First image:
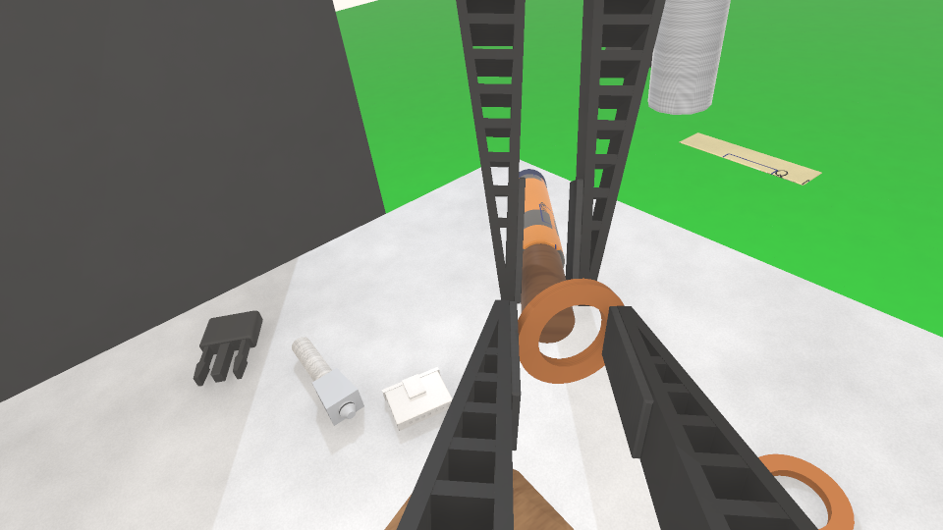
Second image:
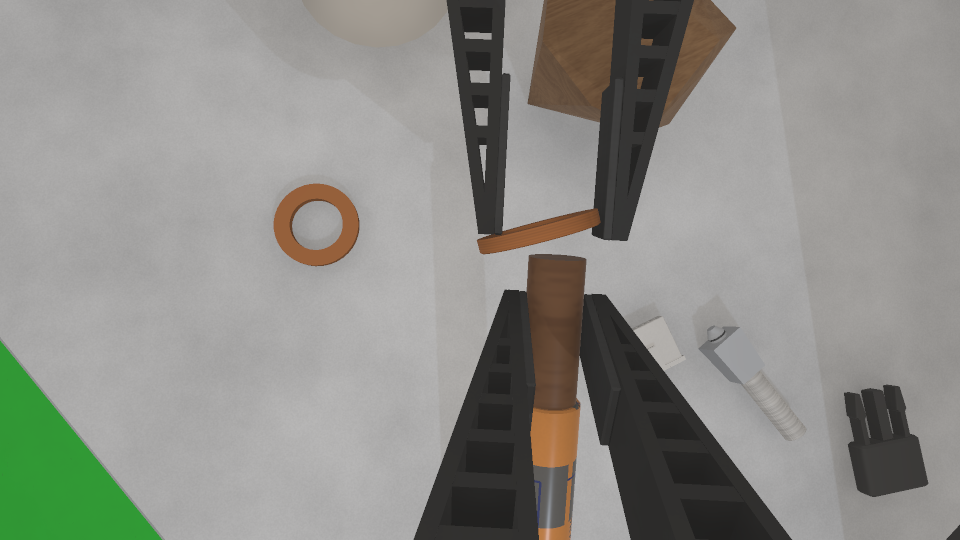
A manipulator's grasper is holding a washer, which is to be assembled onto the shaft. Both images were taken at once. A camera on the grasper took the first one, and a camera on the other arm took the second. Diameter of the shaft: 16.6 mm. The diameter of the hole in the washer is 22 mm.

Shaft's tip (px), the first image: (548, 321)
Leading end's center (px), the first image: (568, 329)
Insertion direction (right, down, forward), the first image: [0.06, -0.43, 0.90]
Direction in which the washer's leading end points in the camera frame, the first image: [-0.24, -0.44, 0.87]
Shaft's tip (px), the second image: (557, 257)
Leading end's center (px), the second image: (539, 238)
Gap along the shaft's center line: 5 mm
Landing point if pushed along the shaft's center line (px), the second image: (538, 256)
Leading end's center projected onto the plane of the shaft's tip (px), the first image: (566, 319)
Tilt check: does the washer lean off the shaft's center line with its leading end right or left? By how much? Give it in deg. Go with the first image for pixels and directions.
Left, 17°
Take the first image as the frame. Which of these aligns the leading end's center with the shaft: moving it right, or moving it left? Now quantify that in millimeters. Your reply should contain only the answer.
Left, 6 mm
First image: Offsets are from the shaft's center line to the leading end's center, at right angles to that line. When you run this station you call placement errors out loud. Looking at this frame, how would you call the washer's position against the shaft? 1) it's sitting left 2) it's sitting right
2
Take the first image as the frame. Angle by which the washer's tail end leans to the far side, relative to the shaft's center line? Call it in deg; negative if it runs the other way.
6
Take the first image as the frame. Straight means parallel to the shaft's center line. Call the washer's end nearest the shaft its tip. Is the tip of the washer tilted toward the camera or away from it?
toward
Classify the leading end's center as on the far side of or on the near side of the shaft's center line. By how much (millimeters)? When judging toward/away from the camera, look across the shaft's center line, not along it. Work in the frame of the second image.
Near side, 1 mm
